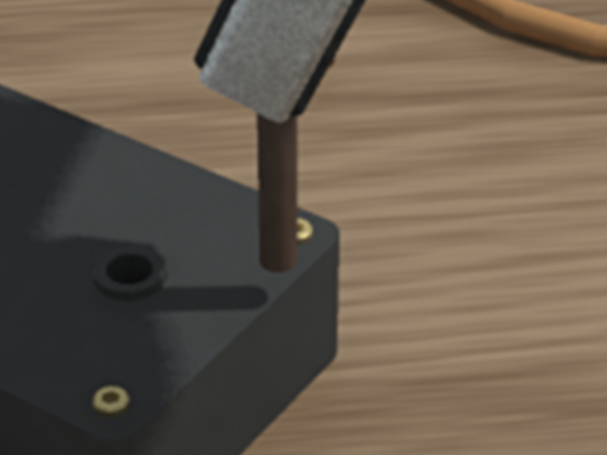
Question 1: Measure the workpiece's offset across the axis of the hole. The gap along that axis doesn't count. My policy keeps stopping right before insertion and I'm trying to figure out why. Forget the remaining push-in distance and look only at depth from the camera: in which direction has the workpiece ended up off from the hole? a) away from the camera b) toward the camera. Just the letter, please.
b
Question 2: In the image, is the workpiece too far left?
No
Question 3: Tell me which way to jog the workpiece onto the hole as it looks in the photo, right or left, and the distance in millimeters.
Left, 20.1 millimeters
